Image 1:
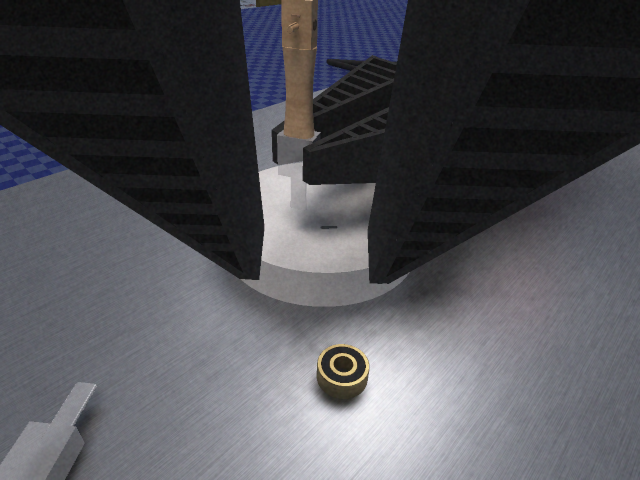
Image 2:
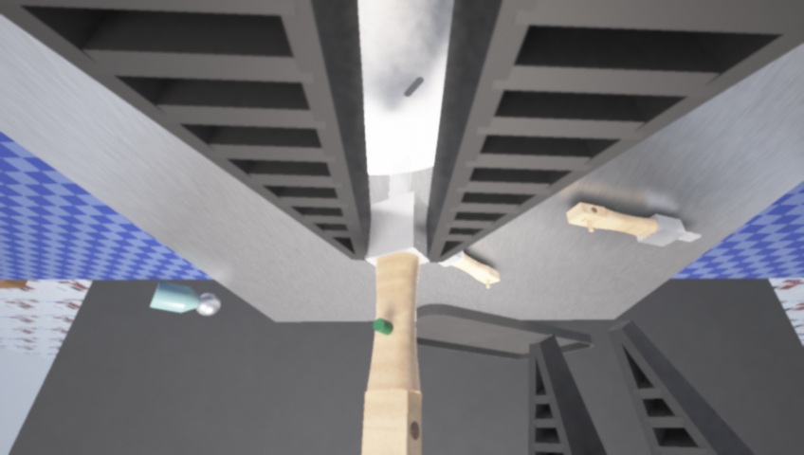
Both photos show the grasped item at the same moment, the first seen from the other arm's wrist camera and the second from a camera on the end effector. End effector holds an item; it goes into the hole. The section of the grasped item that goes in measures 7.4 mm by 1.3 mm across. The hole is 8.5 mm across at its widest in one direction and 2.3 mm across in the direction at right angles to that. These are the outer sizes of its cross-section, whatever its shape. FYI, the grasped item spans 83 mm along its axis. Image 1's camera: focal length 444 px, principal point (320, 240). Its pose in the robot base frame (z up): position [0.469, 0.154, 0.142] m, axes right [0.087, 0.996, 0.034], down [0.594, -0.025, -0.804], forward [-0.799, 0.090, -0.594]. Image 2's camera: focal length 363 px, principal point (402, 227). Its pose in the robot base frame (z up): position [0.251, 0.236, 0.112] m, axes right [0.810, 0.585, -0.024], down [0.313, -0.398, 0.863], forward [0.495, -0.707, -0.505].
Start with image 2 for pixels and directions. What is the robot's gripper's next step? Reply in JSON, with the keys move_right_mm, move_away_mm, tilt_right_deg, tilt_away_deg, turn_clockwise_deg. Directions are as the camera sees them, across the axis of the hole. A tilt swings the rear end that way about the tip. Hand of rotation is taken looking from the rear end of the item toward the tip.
{"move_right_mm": 3.4, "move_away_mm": -16.0, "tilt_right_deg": 0, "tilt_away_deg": 0, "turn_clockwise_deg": -24}
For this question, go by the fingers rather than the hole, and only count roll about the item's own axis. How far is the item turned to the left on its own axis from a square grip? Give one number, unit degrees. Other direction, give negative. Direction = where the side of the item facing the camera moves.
32
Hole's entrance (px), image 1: (328, 227)
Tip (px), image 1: (298, 208)
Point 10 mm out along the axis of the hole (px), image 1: (329, 209)
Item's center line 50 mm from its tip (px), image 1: (299, 97)
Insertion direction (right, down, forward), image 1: [-0.03, 0.80, 0.59]
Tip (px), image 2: (401, 160)
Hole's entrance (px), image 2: (413, 87)
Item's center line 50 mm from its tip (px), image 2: (396, 313)
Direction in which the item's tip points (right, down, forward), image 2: [0.02, -0.86, 0.51]
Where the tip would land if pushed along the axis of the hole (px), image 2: (402, 126)
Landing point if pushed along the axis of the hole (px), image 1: (298, 236)
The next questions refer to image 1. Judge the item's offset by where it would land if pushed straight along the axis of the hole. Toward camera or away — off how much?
7.9 mm toward the camera.
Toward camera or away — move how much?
7.9 mm away from the camera.
